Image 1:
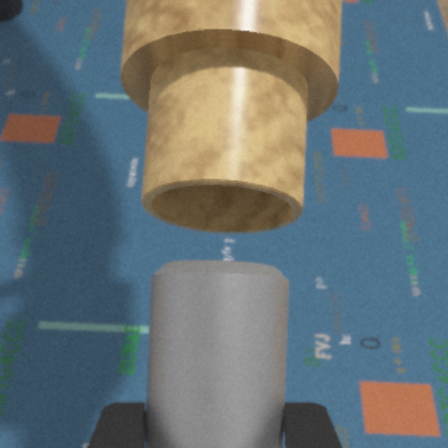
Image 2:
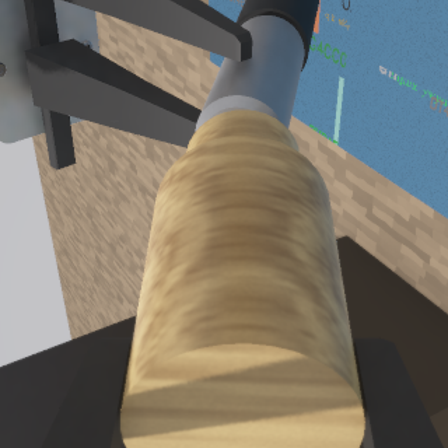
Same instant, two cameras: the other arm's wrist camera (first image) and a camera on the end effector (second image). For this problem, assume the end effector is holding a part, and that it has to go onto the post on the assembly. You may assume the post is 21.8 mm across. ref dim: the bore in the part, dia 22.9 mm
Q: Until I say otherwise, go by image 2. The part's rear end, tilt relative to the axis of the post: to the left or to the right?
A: Right
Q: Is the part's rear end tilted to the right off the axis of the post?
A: Yes
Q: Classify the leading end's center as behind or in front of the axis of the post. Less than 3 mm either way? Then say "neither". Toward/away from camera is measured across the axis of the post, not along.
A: neither
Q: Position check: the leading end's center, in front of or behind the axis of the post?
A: In front
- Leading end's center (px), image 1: (221, 210)
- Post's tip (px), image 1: (220, 267)
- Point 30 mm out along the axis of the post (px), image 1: (228, 78)
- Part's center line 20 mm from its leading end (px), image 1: (228, 94)
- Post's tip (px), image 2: (238, 142)
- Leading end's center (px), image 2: (242, 162)
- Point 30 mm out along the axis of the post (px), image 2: (216, 210)
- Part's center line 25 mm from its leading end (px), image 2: (242, 225)
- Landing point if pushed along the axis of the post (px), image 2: (248, 142)
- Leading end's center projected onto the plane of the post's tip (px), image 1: (219, 268)
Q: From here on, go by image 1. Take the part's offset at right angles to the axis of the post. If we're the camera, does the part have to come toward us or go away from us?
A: toward us
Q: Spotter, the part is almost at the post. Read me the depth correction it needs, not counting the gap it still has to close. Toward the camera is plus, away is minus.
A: +2 mm
